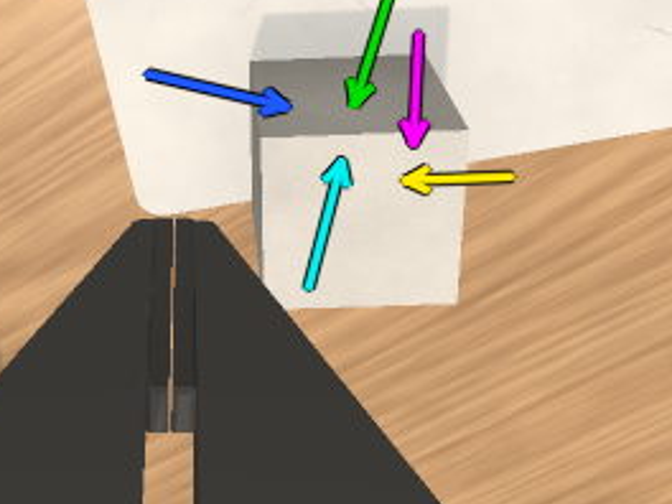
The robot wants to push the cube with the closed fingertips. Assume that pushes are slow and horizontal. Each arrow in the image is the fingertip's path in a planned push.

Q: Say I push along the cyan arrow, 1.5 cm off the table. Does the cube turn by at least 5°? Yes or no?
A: No
